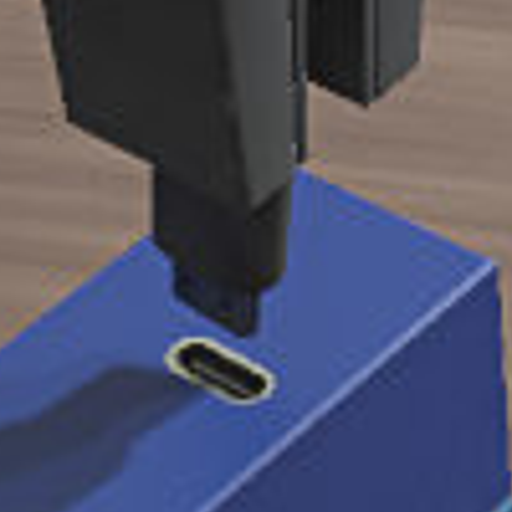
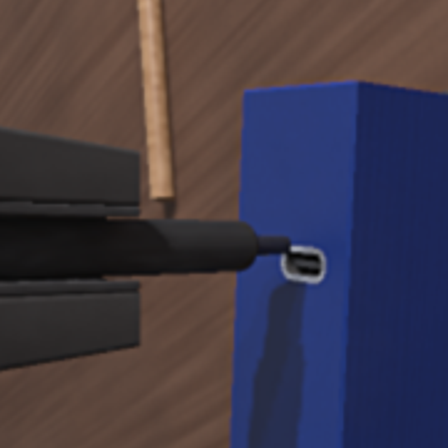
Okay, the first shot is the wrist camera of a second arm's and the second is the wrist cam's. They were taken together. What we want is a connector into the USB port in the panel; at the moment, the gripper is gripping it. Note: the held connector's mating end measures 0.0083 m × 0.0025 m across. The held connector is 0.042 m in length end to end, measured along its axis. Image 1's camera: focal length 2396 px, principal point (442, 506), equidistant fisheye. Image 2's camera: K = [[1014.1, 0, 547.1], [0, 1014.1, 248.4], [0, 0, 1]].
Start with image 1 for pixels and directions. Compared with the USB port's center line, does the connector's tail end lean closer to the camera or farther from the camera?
Closer

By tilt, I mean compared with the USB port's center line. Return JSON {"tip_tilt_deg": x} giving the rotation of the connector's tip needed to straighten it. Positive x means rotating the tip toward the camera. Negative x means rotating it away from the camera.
{"tip_tilt_deg": 10}

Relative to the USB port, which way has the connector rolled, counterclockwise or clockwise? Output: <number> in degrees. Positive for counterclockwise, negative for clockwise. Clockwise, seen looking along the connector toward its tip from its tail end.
4

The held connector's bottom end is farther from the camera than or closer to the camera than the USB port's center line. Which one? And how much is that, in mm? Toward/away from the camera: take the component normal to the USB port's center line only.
Farther, 3.0 mm

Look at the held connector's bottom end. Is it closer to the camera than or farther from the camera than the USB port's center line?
Farther

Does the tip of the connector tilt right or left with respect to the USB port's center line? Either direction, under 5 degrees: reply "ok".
Left

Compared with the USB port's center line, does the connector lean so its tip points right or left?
Left
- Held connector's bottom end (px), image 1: (215, 310)
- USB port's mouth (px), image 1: (219, 371)
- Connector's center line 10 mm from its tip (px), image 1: (218, 226)
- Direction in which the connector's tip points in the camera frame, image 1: [-0.10, 0.58, 0.81]
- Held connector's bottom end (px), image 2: (270, 245)
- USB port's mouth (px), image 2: (303, 264)
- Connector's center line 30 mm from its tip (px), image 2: (53, 248)
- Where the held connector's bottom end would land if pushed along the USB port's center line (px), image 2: (295, 245)
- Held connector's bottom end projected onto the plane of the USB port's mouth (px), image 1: (221, 345)

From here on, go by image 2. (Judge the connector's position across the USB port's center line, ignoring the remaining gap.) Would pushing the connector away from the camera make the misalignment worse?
Yes

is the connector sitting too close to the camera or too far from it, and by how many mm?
too far from the camera, 1.8 mm
